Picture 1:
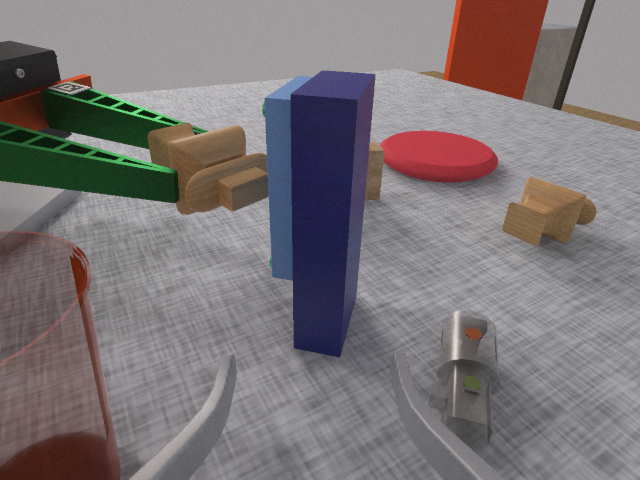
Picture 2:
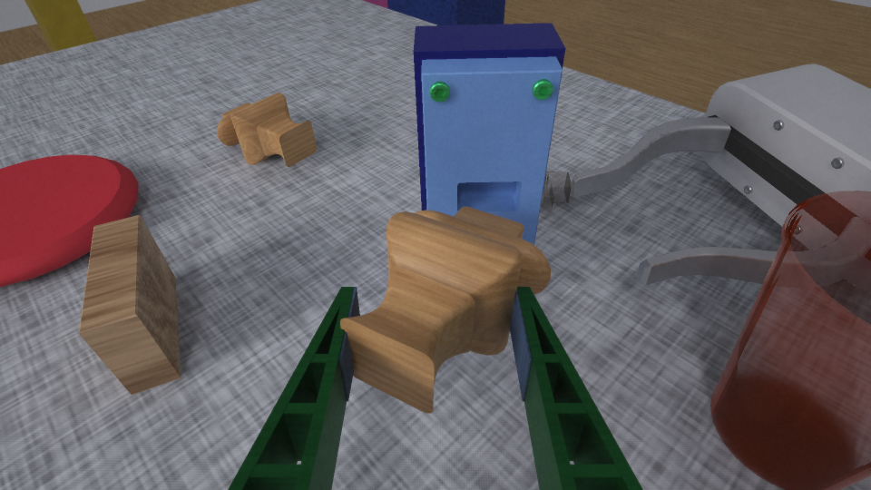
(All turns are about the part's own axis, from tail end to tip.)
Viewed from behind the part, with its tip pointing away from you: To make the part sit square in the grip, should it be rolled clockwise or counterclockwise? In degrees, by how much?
Counterclockwise, 1°
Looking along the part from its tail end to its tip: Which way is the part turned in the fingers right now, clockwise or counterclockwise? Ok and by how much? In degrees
Clockwise, 1°
